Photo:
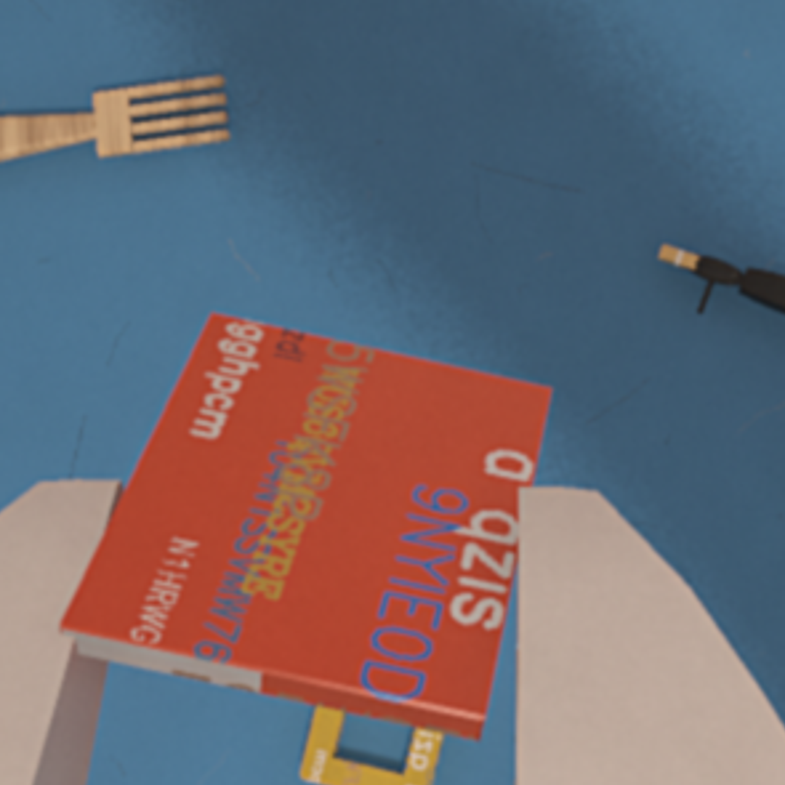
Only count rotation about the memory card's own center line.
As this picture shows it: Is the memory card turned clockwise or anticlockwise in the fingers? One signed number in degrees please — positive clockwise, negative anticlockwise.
+9
